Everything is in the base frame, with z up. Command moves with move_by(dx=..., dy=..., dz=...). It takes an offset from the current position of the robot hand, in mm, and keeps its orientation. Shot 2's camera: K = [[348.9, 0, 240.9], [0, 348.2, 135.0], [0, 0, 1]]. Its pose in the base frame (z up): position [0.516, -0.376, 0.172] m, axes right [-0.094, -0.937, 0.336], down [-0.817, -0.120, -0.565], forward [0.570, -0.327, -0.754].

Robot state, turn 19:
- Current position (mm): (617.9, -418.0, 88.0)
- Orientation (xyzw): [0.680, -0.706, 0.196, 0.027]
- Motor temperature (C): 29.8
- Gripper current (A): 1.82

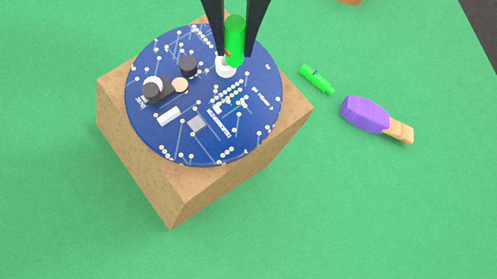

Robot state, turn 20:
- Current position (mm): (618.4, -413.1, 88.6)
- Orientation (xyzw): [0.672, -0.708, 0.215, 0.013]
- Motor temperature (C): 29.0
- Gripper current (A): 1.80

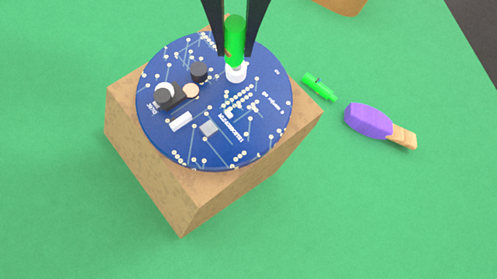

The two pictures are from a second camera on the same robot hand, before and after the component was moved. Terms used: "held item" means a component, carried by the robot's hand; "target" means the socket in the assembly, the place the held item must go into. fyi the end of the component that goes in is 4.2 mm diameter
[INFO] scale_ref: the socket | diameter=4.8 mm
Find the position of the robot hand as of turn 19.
(617.9, -418.0, 88.0)
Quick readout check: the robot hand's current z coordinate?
88.6 mm
